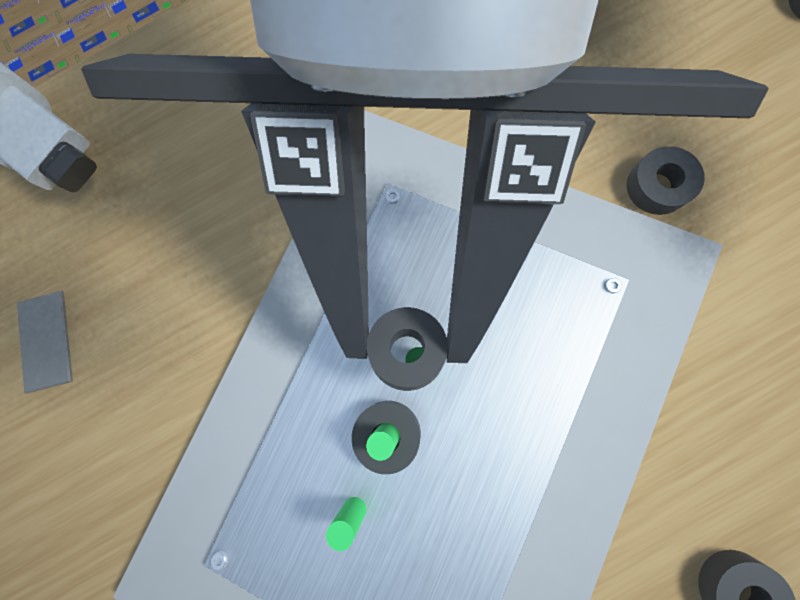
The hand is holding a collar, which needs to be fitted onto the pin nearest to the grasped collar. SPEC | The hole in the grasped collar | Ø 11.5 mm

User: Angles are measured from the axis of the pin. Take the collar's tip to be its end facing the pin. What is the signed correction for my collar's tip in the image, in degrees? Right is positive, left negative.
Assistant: 4°
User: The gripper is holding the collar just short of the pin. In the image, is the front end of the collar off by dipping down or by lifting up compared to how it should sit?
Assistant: down
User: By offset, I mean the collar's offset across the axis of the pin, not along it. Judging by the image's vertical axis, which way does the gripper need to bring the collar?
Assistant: Down
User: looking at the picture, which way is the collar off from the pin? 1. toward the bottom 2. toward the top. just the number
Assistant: 2
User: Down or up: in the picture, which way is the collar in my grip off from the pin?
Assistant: up
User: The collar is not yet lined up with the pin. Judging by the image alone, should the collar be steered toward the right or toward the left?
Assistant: Toward the right
